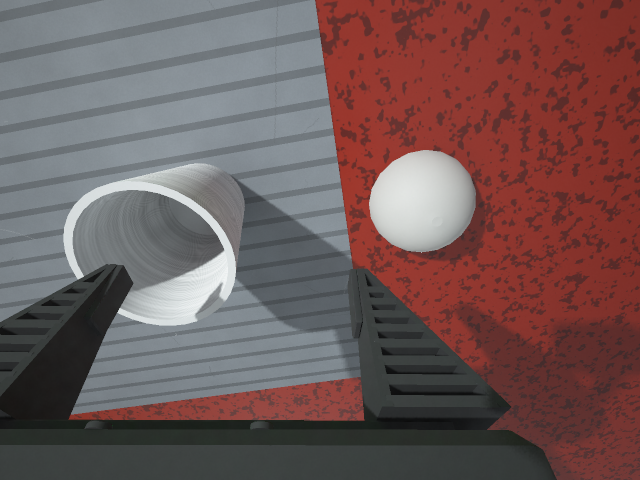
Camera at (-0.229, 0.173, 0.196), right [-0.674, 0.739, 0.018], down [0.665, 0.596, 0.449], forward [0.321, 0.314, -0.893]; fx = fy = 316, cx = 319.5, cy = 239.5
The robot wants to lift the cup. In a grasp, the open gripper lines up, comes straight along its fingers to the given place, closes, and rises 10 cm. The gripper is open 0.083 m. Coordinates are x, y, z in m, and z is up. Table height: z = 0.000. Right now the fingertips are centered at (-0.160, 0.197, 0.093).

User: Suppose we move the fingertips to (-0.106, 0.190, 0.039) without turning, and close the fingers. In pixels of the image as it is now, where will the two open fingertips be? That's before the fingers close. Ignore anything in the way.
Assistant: (121, 276) and (265, 278)

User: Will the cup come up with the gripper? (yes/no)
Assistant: no

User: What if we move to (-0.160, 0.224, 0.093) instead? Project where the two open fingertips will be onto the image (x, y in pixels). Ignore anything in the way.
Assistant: (190, 311) and (394, 313)

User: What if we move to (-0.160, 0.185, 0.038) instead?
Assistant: (162, 203) and (321, 206)
